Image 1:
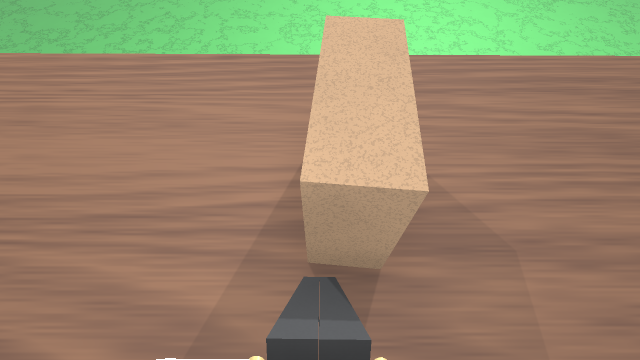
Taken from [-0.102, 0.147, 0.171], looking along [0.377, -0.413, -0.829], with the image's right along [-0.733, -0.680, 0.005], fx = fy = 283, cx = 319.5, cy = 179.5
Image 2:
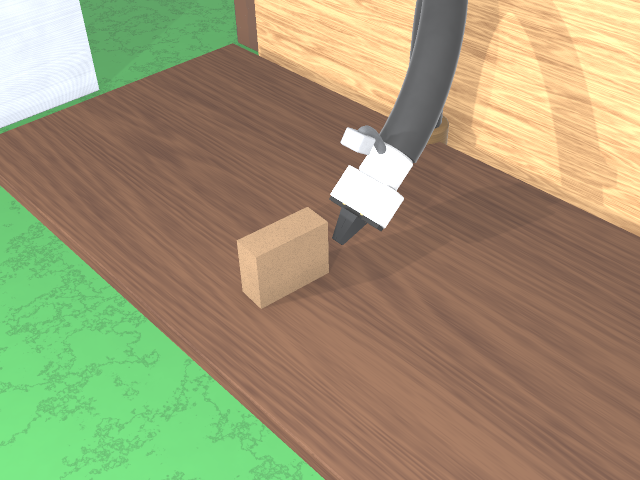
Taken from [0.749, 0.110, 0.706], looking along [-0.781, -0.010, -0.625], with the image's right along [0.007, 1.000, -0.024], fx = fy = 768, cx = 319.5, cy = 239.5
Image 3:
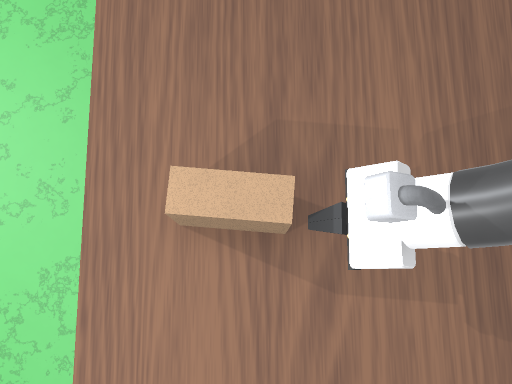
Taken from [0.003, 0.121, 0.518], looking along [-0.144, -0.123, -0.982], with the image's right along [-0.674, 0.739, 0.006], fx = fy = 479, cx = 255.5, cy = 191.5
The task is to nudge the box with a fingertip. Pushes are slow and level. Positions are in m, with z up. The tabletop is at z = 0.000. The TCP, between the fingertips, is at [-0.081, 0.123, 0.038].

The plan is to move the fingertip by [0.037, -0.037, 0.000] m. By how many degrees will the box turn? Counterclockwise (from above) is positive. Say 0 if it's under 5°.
-8
